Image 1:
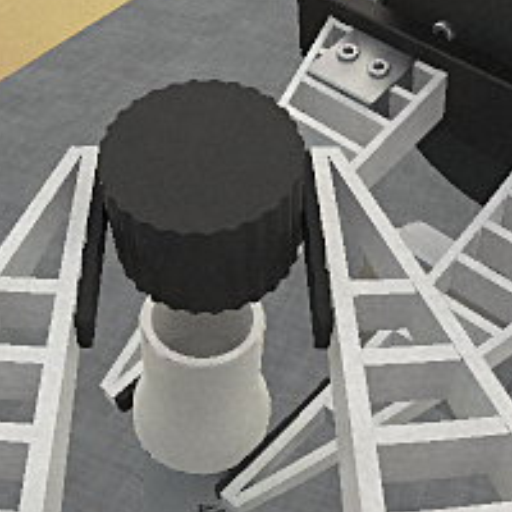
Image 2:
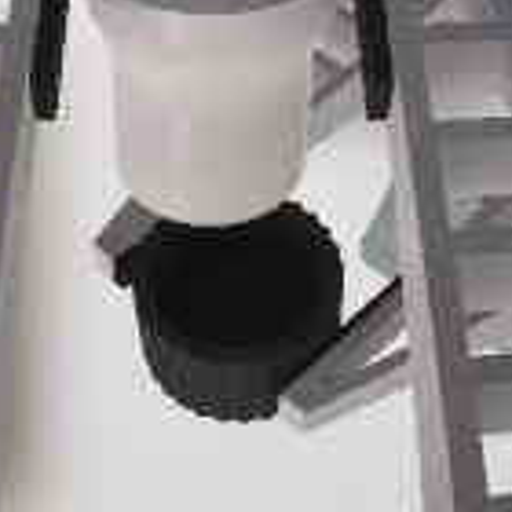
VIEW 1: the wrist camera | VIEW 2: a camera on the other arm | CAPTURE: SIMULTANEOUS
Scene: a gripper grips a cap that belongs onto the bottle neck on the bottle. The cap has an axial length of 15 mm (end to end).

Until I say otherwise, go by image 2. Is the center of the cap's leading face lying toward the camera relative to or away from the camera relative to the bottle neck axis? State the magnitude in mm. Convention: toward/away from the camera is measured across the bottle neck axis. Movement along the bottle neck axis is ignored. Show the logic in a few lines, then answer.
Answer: Image 2: leading end at (237, 273), bottle neck at (210, 157)
Image 1: leading end at (208, 235), bottle neck at (202, 317)
Let g be the gap along the axis, d the offset away from image 2's camera, and s the offset to the right in image 2
s ≈ 2.7 mm
In image 2 it looks 12.3 mm out along the axis: 0.68 g - 0.73 d + 0.01 s = 12.3
In image 1 it looks 0.7 mm across the axis (right is positive): -0.7 d + 0.71 s = 0.7
Solving: g = 19.9 mm, d = 1.7 mm
Answer: Away, 1.7 mm

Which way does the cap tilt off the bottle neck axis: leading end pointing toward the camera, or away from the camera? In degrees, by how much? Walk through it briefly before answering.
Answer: Leading end at (237, 273)
10 mm back along its center line: (239, 317)
If it were straight, that would be at (236, 327)
The difference has a component of 9.6 px away from the camera
At about 7.2 px/mm, that's 9.6 / 7.2 = 1.3 mm
Its back end leans asin(1.3 / 10) = 7° that way, so its leading end points toward the camera
Answer: Toward, 7 deg

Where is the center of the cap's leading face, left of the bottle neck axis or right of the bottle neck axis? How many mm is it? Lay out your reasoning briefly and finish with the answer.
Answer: Leading end at (237, 273), bottle neck at (210, 157)
Gap along the axis ≈ 19.9 mm
Pushed straight on, it lands at (241, 143)
Its miss has a component of 30.3 px right
Scale that way ≈ 11.02 px/mm
Offset = 30.3 / 11.02 = 2.7 mm
Answer: Right, 2.7 mm

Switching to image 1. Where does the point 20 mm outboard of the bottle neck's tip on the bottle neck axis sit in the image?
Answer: (202, 215)

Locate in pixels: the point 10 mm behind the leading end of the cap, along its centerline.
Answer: (203, 181)

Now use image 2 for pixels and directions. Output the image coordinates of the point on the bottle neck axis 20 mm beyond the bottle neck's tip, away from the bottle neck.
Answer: (210, 287)

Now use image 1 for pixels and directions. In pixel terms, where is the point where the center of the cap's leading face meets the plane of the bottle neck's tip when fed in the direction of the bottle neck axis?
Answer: (207, 335)

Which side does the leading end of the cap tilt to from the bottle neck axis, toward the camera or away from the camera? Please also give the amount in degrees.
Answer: Away, 7 deg

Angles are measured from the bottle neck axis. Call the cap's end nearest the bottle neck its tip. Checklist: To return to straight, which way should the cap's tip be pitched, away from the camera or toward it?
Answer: The tip should be pitched 7° toward the camera.
